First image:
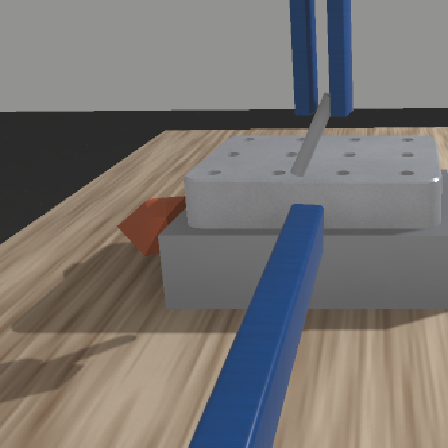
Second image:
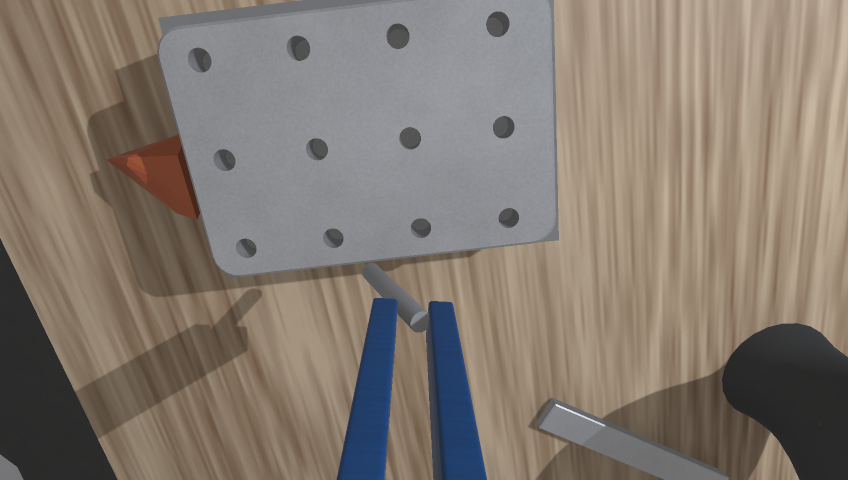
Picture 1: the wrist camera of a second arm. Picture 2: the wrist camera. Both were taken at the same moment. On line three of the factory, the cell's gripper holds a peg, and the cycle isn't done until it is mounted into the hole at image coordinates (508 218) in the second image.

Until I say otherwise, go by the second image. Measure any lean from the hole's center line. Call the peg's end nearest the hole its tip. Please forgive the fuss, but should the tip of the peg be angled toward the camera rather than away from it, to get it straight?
No

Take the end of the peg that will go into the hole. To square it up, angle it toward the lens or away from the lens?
Away from the lens

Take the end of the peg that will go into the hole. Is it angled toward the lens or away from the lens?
Toward the lens

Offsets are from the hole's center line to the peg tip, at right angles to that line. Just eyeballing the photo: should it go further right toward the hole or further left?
It should go further right.

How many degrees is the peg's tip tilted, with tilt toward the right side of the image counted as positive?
-24.3°

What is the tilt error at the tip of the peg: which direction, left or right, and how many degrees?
Left, 24.3°

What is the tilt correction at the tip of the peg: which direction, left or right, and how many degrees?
Right, 24.3°

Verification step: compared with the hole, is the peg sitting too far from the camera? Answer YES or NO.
YES

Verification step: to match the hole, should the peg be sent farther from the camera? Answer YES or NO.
NO
